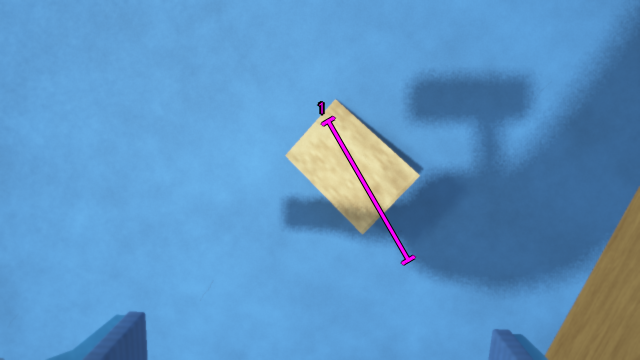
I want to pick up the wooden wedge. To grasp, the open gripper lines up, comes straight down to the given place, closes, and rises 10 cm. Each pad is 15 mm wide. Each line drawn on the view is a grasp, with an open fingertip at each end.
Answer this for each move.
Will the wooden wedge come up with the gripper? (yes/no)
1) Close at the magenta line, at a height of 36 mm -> no
